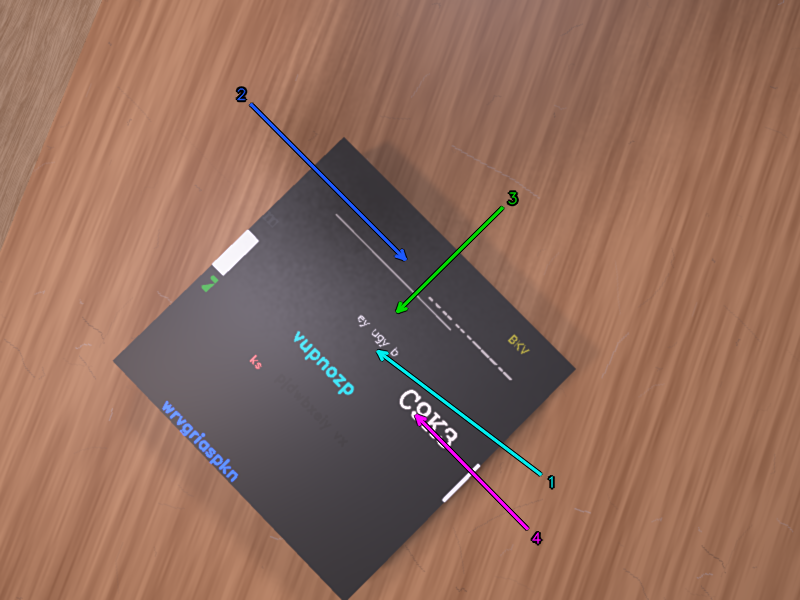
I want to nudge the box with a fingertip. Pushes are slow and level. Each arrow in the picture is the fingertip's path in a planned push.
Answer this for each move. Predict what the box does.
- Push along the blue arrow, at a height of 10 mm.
It slides, and turns clockwise by about 30° (seen from above).
